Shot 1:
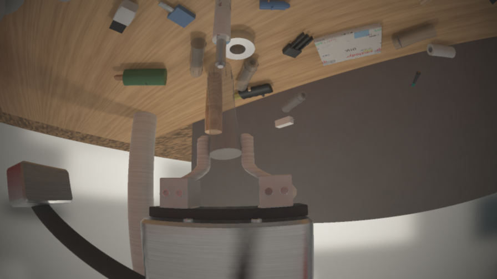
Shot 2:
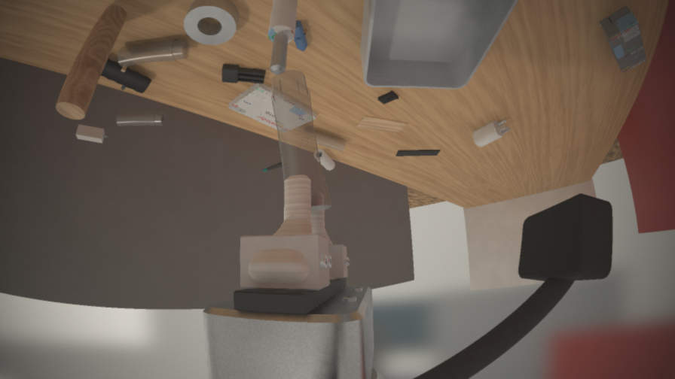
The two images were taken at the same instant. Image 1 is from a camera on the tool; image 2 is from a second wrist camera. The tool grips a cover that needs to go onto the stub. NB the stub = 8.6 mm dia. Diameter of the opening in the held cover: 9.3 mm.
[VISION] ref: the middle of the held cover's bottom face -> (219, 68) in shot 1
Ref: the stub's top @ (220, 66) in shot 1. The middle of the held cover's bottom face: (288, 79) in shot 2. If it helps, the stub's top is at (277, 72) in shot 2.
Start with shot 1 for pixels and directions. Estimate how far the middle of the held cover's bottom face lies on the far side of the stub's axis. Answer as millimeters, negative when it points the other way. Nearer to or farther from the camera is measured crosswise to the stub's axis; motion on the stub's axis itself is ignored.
-6
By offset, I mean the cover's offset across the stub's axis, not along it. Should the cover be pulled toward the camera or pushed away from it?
pushed
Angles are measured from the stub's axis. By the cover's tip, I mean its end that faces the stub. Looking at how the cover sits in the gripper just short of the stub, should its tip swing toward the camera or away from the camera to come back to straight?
Its tip should swing 9° toward the camera.
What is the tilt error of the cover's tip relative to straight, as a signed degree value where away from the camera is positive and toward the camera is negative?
+9°
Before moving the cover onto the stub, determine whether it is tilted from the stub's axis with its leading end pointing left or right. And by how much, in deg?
Left, 3 deg
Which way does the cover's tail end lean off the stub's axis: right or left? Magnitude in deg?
Right, 3 deg
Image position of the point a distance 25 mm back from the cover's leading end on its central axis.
(221, 94)
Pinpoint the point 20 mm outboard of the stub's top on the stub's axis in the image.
(219, 88)
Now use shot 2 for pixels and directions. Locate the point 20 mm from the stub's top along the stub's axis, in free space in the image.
(275, 103)
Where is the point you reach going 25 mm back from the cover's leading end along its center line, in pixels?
(294, 121)
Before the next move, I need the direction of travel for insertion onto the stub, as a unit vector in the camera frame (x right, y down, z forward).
[-0.04, -0.96, 0.27]
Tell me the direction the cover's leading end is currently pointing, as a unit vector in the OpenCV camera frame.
[-0.19, -0.96, 0.21]
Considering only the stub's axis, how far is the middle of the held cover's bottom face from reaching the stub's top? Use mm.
6 mm
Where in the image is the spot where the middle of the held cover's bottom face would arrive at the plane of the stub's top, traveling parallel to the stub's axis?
(288, 71)
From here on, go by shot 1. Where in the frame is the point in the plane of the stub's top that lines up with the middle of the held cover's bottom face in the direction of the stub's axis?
(220, 62)
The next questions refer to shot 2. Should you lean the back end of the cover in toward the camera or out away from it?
toward
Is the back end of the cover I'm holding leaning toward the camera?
No.
